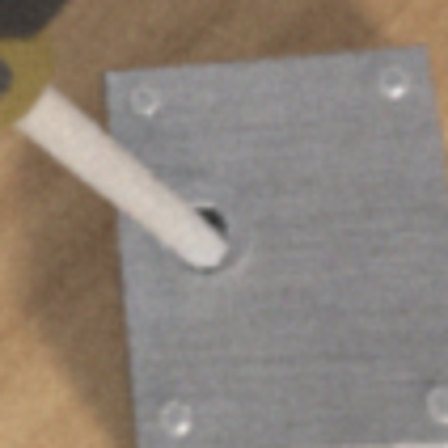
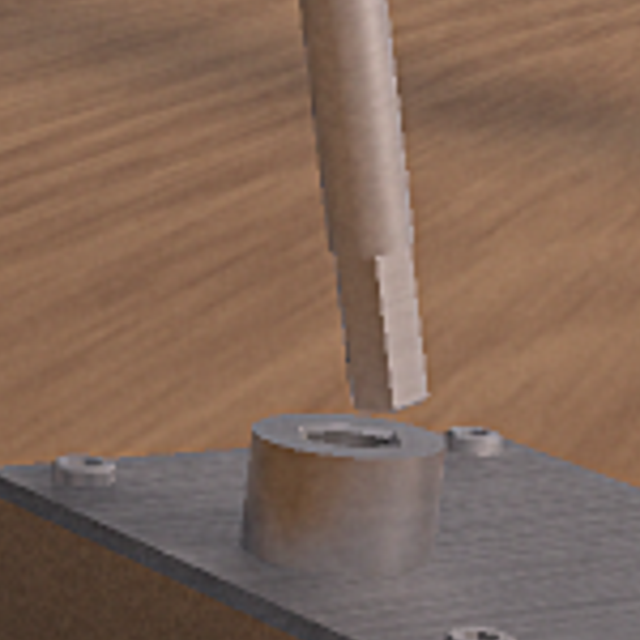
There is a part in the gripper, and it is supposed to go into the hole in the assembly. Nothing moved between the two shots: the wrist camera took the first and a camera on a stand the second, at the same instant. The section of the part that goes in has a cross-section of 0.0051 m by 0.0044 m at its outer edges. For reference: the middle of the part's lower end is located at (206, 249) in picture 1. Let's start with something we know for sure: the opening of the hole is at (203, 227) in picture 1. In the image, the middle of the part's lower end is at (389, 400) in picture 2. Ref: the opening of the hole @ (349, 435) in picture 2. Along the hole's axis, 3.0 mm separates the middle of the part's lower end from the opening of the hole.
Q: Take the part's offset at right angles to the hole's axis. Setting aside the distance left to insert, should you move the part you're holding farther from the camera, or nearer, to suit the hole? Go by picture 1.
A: Farther

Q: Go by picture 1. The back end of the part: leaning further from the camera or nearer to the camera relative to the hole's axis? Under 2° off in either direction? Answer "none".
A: none

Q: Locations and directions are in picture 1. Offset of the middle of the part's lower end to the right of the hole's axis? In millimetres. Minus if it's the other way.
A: 0

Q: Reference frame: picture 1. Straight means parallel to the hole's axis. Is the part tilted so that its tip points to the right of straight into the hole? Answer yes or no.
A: yes

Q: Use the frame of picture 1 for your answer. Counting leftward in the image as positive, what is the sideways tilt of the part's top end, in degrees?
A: 15°

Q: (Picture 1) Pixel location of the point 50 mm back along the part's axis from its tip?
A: (63, 130)

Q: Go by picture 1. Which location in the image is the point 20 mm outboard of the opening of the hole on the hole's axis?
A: (201, 179)

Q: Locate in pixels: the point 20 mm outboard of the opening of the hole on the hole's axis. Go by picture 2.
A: (385, 112)

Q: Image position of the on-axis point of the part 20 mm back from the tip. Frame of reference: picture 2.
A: (352, 83)

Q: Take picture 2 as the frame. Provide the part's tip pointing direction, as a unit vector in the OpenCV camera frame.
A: [0.07, 0.97, 0.25]

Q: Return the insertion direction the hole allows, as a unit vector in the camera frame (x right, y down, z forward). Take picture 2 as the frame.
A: [-0.12, 0.99, 0.07]

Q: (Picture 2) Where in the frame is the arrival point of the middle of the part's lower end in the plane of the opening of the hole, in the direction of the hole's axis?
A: (384, 449)

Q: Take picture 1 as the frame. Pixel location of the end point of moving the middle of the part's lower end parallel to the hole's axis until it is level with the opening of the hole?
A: (206, 255)
